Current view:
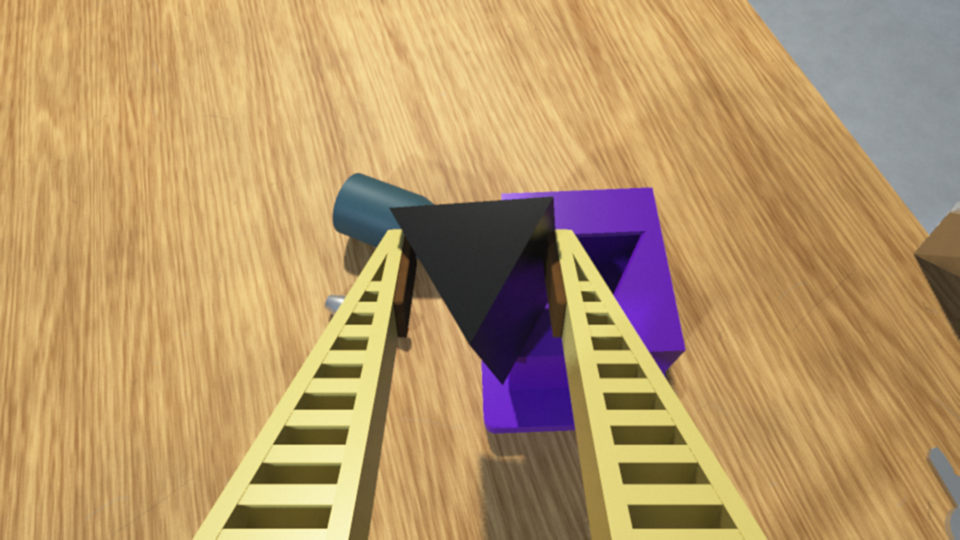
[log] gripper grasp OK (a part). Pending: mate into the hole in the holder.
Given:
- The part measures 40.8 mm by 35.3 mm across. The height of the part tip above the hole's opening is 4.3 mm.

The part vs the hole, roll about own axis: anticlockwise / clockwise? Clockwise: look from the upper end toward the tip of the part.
Clockwise

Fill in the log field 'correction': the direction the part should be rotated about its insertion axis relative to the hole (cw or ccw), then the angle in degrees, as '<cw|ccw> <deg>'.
ccw 2

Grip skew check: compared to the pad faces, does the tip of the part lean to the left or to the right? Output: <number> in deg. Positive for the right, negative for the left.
8

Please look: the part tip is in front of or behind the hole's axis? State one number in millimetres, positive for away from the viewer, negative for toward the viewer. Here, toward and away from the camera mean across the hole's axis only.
-28.7

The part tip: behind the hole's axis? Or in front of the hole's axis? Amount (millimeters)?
In front, 28.7 mm

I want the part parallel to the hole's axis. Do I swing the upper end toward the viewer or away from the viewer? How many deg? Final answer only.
Away, 9°

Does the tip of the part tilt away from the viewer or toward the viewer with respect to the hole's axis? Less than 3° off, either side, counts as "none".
Away

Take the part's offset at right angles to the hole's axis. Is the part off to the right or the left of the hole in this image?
The left

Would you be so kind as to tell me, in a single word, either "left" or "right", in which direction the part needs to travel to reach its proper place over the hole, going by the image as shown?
right

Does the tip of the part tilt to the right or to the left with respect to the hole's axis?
Right
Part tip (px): (501, 317)
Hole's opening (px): (586, 266)
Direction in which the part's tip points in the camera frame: [0.15, 0.32, 0.93]
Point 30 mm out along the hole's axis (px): (600, 225)
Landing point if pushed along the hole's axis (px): (501, 322)
